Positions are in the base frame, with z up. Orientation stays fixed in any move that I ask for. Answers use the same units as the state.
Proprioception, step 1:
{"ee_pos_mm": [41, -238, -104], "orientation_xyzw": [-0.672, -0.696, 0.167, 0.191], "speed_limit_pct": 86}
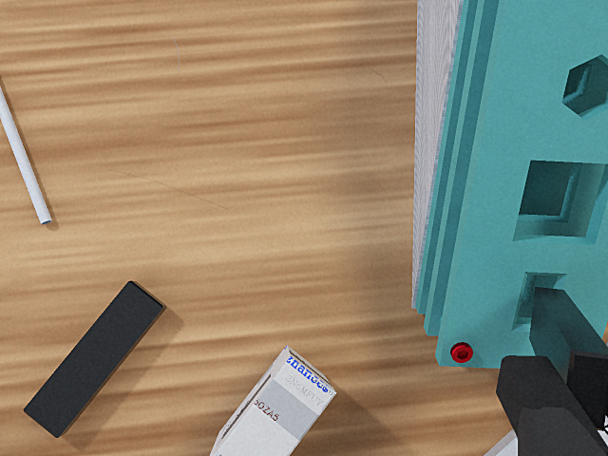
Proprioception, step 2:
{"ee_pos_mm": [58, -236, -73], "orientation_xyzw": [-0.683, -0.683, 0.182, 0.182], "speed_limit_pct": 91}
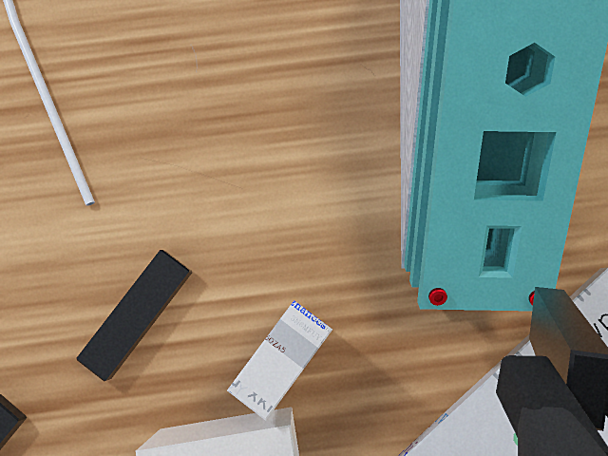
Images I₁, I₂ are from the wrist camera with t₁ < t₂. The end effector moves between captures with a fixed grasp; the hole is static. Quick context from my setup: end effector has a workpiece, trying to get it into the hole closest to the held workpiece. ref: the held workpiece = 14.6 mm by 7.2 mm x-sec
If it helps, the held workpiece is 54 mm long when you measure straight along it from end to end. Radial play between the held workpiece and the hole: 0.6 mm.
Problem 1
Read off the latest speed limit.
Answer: 91%

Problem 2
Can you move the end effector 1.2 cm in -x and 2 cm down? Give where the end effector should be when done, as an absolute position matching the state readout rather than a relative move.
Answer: [46, -236, -93]
